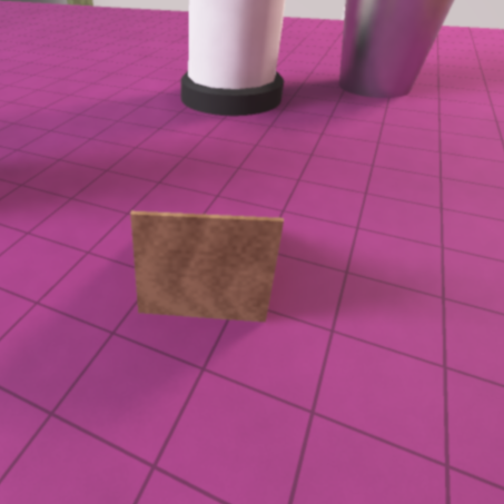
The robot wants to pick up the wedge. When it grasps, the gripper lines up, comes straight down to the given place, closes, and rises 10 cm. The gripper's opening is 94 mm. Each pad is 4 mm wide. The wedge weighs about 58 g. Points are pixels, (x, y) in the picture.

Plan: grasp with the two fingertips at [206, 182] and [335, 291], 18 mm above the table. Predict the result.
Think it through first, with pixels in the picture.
Way in: clear.
The fingers overlap it by 8 mm from their tips.
They meet a corner or a slope.
That's too steep for friction to hold.
Answer: It slips out of the fingers as they lift.
